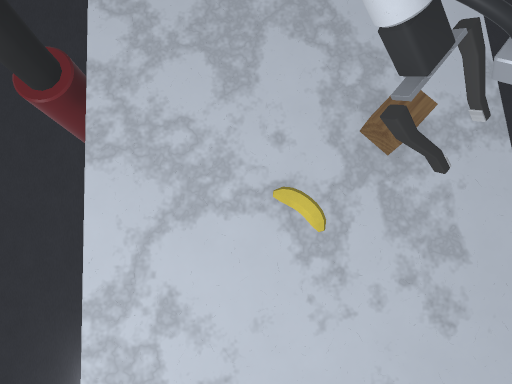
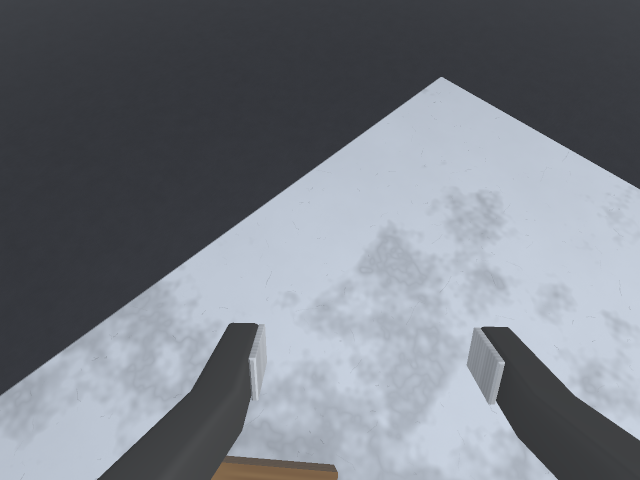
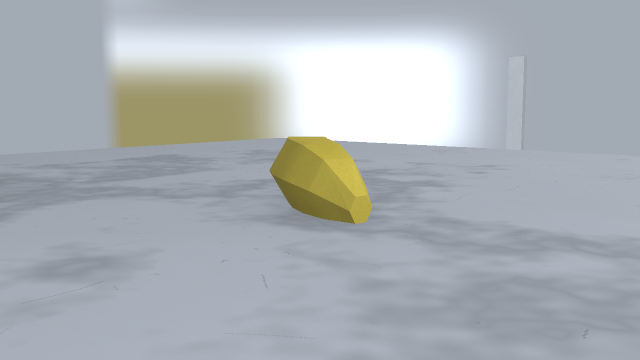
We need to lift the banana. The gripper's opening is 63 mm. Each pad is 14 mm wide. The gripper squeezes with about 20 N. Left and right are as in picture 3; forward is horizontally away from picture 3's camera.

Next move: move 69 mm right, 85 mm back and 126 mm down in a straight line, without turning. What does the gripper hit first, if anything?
Nothing
